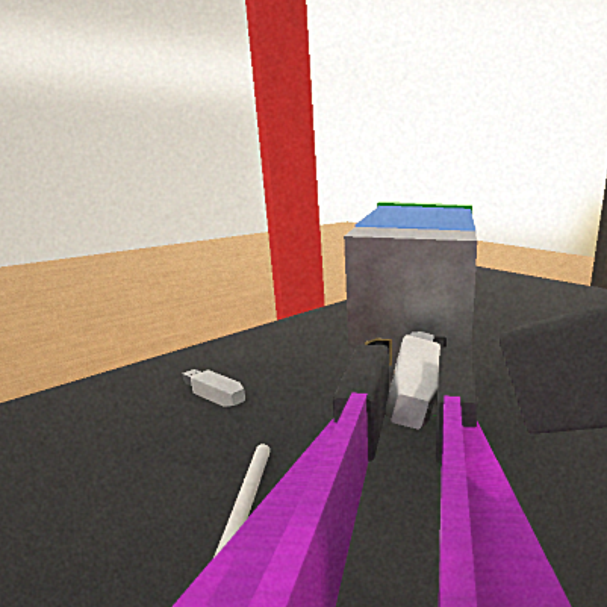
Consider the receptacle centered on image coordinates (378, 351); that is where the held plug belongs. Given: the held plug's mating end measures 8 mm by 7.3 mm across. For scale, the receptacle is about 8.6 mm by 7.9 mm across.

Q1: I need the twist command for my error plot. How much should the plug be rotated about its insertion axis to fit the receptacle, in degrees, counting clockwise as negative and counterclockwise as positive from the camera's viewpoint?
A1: 14°

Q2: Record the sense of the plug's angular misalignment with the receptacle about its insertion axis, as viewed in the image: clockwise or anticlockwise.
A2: clockwise

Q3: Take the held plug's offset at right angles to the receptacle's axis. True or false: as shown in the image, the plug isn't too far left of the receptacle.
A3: True

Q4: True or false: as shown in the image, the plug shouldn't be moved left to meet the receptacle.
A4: False

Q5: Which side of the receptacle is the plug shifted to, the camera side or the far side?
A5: The camera side, 10.3 mm.

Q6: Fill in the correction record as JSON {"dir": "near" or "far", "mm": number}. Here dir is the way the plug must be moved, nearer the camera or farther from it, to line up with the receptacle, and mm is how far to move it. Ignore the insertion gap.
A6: {"dir": "far", "mm": 10.3}
